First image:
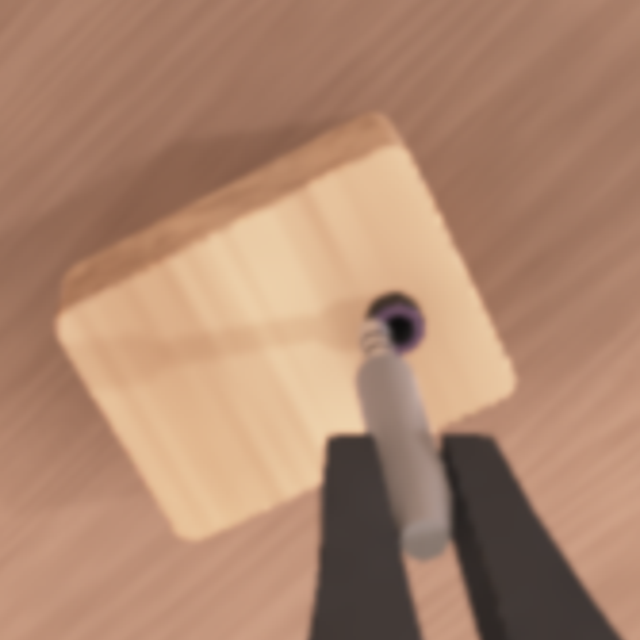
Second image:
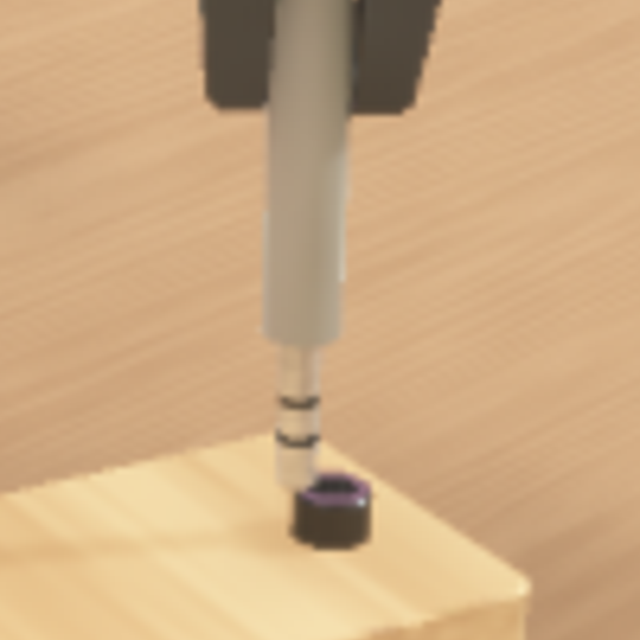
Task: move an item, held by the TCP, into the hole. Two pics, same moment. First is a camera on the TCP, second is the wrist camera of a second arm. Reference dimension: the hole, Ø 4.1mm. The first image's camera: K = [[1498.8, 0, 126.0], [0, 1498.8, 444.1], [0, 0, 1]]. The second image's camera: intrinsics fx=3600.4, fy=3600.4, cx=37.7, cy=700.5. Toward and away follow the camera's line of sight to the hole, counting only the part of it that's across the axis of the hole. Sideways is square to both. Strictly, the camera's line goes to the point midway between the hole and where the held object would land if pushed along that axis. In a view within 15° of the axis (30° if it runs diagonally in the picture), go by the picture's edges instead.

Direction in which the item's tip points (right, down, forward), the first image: [0.05, -0.45, 0.89]
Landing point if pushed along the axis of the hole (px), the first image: [371, 330]

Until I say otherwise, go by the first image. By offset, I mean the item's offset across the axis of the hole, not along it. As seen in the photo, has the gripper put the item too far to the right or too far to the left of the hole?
It has put it too far to the left.

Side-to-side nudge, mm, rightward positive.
3 mm
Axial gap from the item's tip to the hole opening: 0 mm
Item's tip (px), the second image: [296, 484]

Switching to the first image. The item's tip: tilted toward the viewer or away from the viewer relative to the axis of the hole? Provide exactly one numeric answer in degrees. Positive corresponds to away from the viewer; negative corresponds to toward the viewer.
-1
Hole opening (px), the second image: [333, 487]
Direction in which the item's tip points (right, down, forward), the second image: [0.01, 0.86, 0.51]
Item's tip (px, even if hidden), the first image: [372, 331]
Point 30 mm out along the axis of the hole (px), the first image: [440, 437]
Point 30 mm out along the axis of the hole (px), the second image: [355, 142]
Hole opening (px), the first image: [398, 330]

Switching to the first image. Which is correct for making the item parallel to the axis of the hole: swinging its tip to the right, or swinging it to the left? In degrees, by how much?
2° left
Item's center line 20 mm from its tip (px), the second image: [303, 261]
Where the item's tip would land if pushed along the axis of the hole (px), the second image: [295, 487]
